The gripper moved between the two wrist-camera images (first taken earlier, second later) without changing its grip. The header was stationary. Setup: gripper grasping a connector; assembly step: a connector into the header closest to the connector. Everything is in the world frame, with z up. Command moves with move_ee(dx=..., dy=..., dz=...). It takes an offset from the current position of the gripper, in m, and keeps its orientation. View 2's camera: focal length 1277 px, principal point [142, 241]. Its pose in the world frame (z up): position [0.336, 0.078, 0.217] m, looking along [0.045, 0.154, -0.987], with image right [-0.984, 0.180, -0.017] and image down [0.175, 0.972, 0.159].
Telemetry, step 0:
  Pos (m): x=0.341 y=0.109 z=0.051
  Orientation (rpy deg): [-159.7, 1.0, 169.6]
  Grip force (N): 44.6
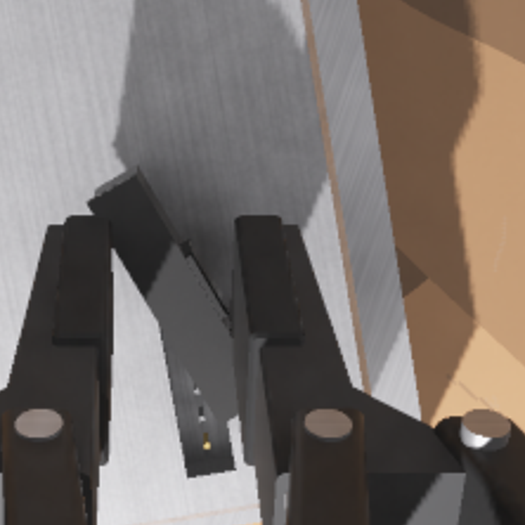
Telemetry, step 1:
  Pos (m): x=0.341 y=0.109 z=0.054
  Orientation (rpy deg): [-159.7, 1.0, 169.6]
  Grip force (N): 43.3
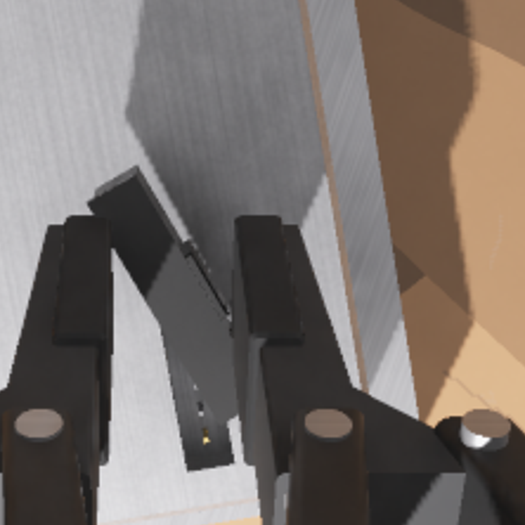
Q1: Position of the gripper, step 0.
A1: x=0.341 y=0.109 z=0.051
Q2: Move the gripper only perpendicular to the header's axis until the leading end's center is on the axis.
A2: move_ee(dx=0.000, dy=0.014, dz=0.000)
